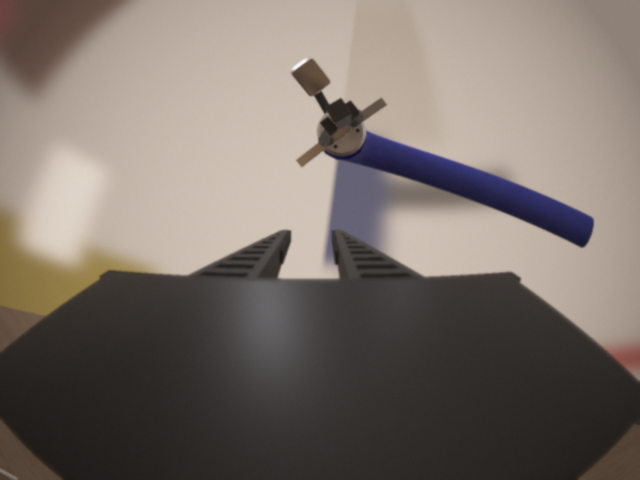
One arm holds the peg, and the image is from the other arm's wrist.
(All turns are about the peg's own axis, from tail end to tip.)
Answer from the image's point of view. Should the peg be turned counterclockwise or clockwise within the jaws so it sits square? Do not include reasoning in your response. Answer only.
counterclockwise
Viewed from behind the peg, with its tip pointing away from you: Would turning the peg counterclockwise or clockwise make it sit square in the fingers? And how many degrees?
clockwise, 6°
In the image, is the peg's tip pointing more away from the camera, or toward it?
toward
